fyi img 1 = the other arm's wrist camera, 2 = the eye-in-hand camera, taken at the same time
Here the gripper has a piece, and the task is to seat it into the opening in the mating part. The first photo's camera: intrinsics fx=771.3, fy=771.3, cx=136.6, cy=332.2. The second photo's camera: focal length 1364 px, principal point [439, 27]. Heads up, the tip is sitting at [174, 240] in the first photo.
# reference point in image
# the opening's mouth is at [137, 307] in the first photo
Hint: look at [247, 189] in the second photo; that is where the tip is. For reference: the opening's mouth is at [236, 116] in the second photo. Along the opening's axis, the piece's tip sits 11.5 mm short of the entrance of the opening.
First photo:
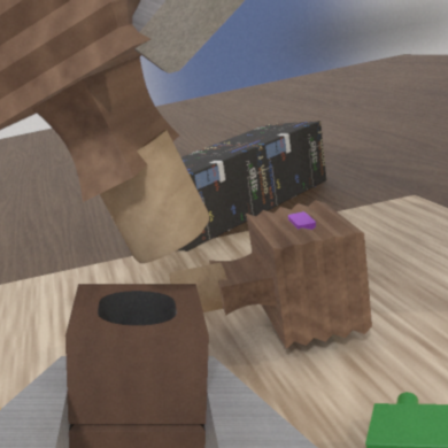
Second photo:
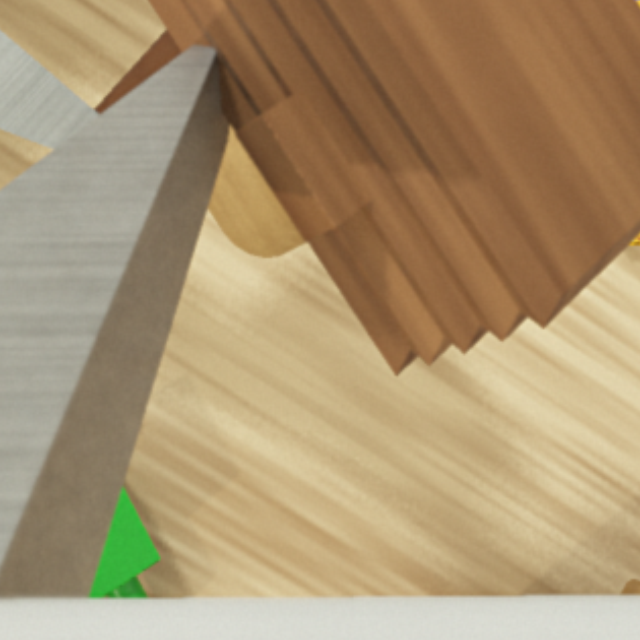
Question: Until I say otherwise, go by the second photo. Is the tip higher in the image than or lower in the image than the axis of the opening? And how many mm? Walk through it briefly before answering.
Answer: Tip at [247, 189], opening at [236, 116]
Gap along the axis ≈ 11.5 mm
Pushed straight in, it lands at [237, 183]
Its miss has a component of 67.0 px toward the bottom of the picture
Scale that way ≈ 6.8 px/mm
Offset = 67.0 / 6.8 = 9.9 mm
So: lower, 9.9 mm
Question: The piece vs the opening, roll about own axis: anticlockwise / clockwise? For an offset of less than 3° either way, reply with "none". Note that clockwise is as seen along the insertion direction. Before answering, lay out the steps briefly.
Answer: Across its tip, its midline runs from [208, 130] to [286, 247]
Matched to the opening, that would run from [194, 142] to [298, 234]
So it's rolled about 17° clockwise
So: clockwise
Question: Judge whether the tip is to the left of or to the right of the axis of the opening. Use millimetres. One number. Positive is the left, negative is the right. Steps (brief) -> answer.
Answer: Tip at [247, 189], opening at [236, 116]
Gap along the axis ≈ 11.5 mm
Pushed straight in, it lands at [237, 183]
Its miss has a component of 1.8 px to the right
Scale that way ≈ 6.8 px/mm
Offset = 1.8 / 6.8 = 0.3 mm
So: -0.3
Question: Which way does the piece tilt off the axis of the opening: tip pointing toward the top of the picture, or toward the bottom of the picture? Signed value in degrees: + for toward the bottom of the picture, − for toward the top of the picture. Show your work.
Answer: Tip at [247, 189]
50 mm back along its center line: [450, 65]
If it were straight, that would be at [308, 221]
The difference has a component of 151.9 px toward the top of the picture
At about 9.29 px/mm, that's 151.9 / 9.29 = 16.4 mm
Its rear end leans asin(16.4 / 50) = 19° that way, so its tip points toward the bottom of the picture
So: 19
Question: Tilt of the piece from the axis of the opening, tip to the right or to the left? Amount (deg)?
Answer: left, 20°
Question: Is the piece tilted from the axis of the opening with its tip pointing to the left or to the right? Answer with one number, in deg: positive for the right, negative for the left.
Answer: -20
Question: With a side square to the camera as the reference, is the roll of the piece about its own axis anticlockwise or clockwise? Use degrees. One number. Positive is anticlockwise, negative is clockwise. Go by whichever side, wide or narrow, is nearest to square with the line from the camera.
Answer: 3
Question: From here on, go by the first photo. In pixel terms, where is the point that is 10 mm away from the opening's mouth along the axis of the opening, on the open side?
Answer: [137, 256]
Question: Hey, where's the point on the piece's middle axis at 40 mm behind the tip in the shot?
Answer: [73, 47]
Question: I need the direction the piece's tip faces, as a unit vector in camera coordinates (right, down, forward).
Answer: [0.47, 0.84, 0.26]
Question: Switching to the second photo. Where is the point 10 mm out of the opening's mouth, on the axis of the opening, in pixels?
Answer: [244, 117]
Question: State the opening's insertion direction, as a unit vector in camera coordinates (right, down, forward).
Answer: [-0.26, 0.05, 0.96]
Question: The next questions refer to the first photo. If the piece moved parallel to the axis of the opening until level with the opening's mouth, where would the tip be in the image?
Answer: [173, 296]
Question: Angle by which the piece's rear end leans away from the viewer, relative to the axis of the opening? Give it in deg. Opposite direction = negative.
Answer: 2
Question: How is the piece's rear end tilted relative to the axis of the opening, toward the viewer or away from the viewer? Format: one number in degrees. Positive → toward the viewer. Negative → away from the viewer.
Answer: -2
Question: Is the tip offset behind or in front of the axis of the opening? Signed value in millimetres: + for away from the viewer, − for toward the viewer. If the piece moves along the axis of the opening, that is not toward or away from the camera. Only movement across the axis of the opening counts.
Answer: 6.8
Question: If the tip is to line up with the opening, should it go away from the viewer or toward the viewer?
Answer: toward
